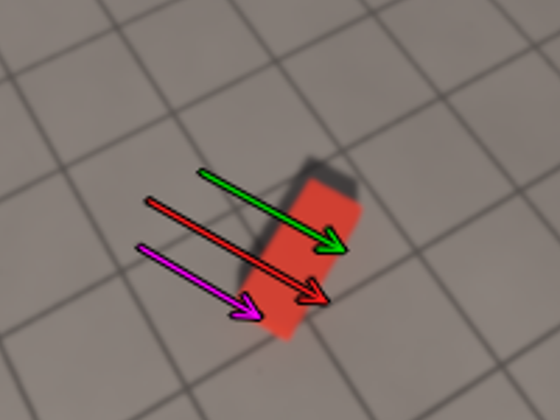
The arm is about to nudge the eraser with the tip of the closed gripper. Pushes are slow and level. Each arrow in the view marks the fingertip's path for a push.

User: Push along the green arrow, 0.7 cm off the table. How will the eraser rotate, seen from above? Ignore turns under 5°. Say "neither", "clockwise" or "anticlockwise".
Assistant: clockwise
